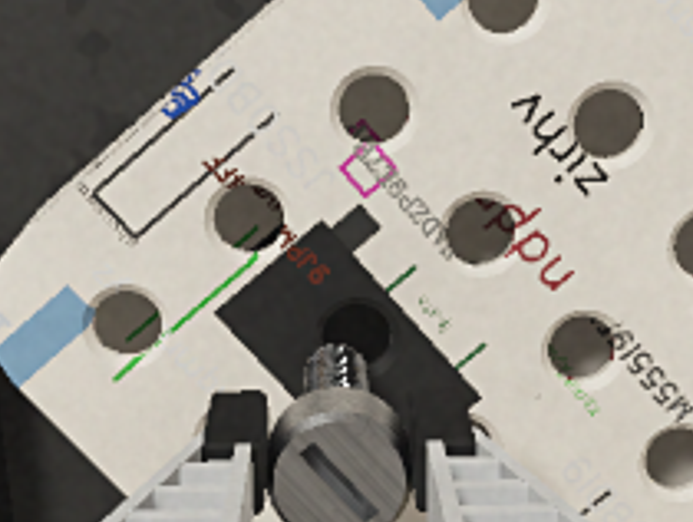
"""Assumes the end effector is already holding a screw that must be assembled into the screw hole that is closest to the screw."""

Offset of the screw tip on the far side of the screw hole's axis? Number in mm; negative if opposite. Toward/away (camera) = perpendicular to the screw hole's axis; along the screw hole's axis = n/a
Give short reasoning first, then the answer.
Tip at (336, 372), screw hole at (357, 339)
Gap along the axis ≈ 2.7 mm
Pushed straight in, it lands at (335, 365)
Its miss has a component of 21.7 px to the far side
Scale that way ≈ 7.54 px/mm
Offset = 21.7 / 7.54 = 2.9 mm
Answer: 2.9

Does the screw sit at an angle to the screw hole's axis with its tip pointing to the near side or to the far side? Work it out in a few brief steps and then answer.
If it were straight, the screw would be seen about 20° from end-on
It's seen about 22° from end-on
Its tail end leans 22 - 20 = 2° to the far side, so its tip points to the near side
Answer: Near side

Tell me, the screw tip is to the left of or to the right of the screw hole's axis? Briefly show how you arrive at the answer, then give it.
Tip at (336, 372), screw hole at (357, 339)
Gap along the axis ≈ 2.7 mm
Pushed straight in, it lands at (335, 365)
Its miss has a component of 26.3 px left
Scale that way ≈ 7.93 px/mm
Offset = 26.3 / 7.93 = 3.3 mm
Answer: Left

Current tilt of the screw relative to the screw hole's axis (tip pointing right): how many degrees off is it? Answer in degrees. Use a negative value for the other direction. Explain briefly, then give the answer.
Tip at (336, 372)
30 mm back along its center line: (339, 480)
If it were straight, that would be at (350, 470)
The difference has a component of 13.2 px left
At about 9.74 px/mm, that's 13.2 / 9.74 = 1.4 mm
Its tail end leans asin(1.4 / 30) = 3° that way, so its tip points right
Answer: 3

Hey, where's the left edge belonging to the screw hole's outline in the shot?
(323, 345)

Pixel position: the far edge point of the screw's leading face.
(341, 400)

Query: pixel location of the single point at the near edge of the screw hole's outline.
(351, 306)

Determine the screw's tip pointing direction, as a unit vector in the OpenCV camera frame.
[0.00, -0.27, 0.96]

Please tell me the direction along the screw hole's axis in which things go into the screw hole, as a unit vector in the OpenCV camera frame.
[-0.04, -0.24, 0.97]

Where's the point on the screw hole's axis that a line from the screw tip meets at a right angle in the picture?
(358, 346)

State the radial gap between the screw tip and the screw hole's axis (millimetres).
4.4 mm
